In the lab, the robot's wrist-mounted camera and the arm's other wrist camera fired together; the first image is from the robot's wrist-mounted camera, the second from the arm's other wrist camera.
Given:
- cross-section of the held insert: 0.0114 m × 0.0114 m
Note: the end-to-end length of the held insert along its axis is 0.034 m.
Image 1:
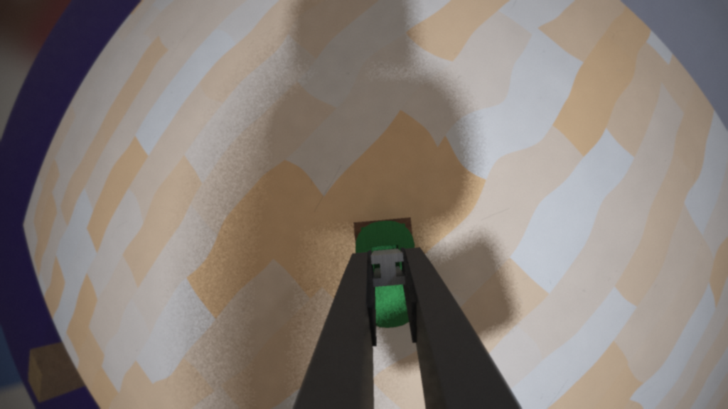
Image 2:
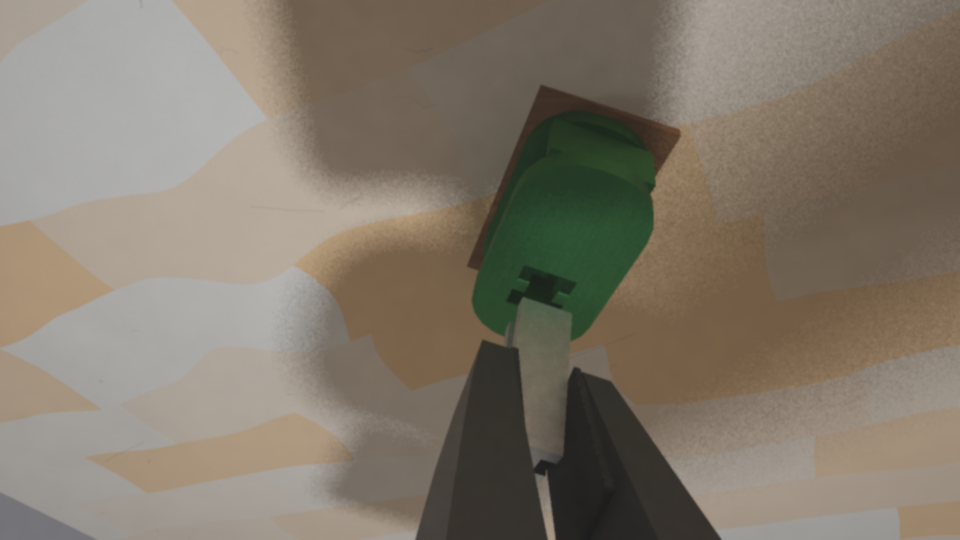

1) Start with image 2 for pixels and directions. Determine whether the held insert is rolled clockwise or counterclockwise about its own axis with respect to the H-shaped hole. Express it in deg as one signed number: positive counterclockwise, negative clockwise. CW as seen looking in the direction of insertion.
0
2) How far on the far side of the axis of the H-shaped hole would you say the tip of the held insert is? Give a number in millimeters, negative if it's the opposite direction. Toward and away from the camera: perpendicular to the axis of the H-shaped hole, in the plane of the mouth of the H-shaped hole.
-0.7
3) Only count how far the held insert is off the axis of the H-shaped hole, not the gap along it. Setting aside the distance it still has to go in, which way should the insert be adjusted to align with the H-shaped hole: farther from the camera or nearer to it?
Farther
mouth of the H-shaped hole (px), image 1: (386, 258)
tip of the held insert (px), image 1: (386, 261)
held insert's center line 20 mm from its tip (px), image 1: (387, 266)
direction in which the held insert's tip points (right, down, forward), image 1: [0.06, 0.10, 0.99]
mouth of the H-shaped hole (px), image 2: (540, 292)
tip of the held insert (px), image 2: (538, 321)
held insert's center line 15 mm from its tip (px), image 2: (531, 375)
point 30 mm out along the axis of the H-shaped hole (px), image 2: (528, 398)
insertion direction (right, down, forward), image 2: [0.15, -0.67, 0.73]
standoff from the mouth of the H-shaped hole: 9.7 mm
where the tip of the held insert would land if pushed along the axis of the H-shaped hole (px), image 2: (541, 290)
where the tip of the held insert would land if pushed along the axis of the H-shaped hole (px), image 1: (386, 260)
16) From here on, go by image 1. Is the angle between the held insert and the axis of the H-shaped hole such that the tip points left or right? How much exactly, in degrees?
0°
